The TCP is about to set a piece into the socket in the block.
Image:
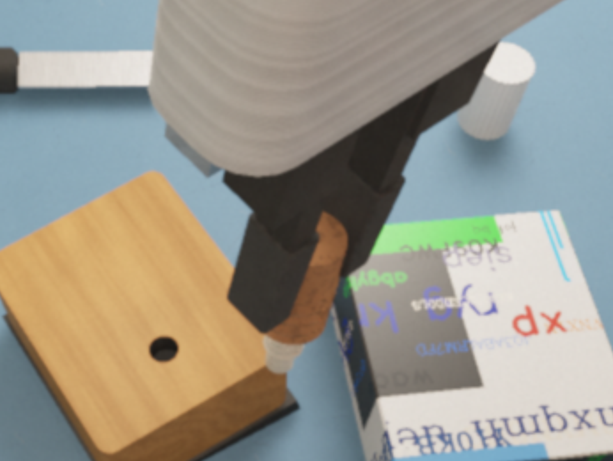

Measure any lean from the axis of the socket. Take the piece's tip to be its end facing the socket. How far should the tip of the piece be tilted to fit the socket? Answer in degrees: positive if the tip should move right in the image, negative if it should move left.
+8.0°
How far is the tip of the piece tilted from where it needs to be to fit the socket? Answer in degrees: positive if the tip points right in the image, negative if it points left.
-8.0°
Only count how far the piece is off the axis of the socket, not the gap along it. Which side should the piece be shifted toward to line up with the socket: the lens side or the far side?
the far side
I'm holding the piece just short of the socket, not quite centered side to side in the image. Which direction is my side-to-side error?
Rightward.
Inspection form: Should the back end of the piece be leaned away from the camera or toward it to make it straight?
The back end should be leaned 6.9° toward the camera.
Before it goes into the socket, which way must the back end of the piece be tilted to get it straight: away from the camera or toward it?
The back end must be tilted 6.9° toward the camera.
